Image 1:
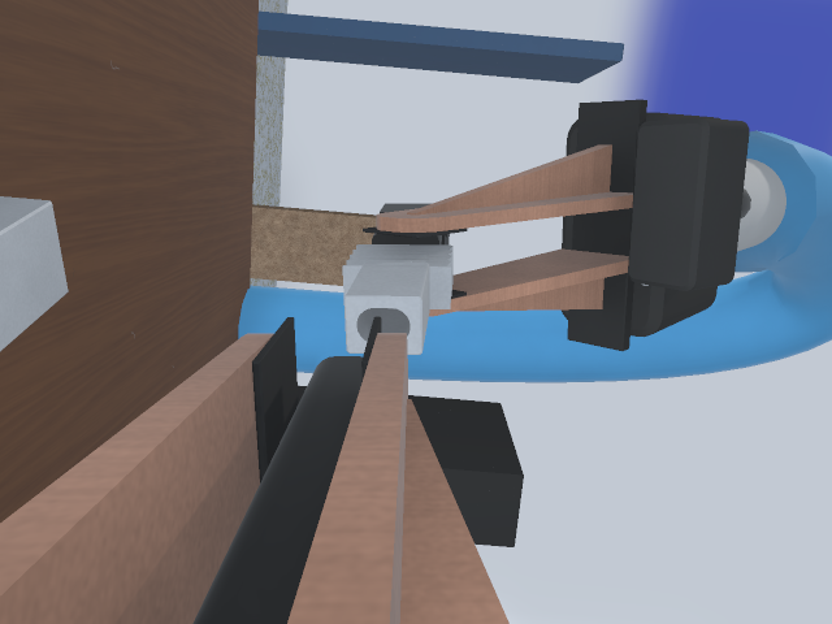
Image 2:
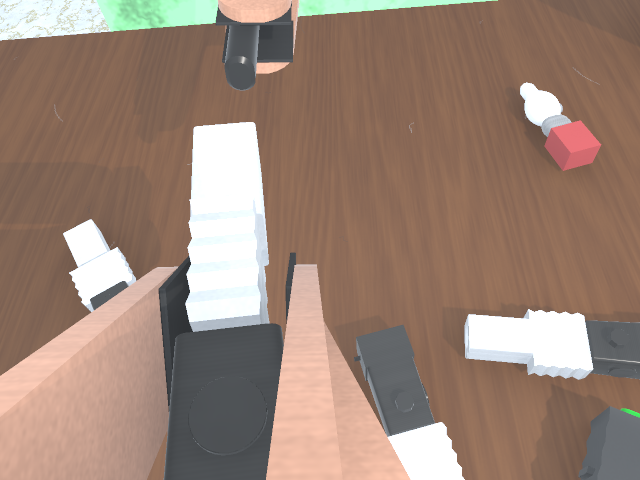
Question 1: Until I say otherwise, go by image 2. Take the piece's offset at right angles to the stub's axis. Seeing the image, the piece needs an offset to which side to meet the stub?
The right
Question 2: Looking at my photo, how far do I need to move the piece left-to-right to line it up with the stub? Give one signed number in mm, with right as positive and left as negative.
+0.6 mm
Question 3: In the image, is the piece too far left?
Yes
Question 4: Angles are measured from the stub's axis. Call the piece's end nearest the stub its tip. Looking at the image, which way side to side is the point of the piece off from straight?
Left
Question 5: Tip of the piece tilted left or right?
Left
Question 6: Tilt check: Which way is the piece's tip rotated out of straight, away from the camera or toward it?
The tip is rotated 5.3° away from the camera.
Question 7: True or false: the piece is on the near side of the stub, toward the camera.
True
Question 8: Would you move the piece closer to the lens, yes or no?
No
